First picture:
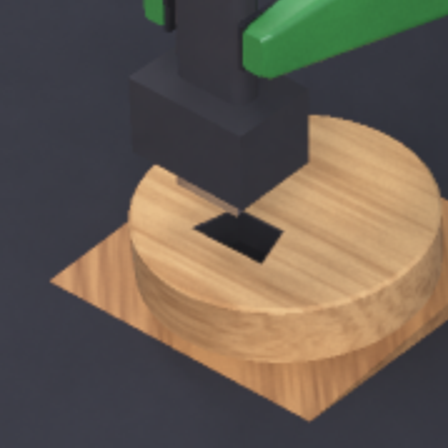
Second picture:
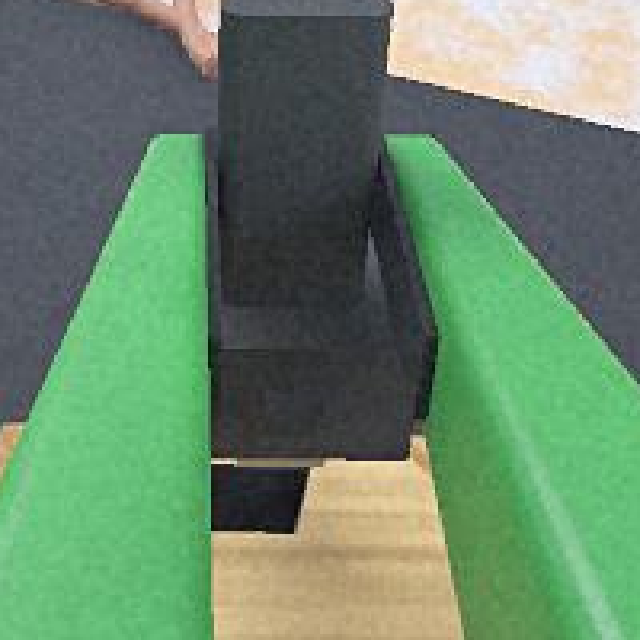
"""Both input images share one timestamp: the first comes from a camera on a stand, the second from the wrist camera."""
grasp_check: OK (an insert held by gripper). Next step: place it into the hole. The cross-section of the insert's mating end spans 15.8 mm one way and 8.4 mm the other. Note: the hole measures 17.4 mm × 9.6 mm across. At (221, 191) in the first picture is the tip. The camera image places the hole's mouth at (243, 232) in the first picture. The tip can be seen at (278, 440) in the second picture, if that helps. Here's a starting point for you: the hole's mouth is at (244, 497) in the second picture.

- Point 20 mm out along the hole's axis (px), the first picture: (236, 150)
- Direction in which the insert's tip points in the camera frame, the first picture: [-0.03, 0.68, 0.73]
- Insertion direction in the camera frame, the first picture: [0.02, 0.68, 0.73]
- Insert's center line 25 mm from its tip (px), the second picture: (287, 289)
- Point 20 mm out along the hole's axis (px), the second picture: (255, 383)
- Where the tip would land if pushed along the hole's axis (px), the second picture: (272, 490)
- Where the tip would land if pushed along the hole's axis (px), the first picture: (224, 228)
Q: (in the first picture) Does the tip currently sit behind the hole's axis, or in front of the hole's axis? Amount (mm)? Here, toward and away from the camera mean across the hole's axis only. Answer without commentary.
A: 1.7 mm behind
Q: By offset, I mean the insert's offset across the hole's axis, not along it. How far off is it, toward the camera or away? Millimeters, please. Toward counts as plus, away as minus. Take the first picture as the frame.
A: -1.7 mm
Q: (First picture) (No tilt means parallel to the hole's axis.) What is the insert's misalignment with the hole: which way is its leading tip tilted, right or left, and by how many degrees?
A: Left, 3 degrees
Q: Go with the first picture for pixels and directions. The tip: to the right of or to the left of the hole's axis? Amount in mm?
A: 3.5 mm left
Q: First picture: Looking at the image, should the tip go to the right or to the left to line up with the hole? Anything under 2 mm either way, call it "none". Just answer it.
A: Right
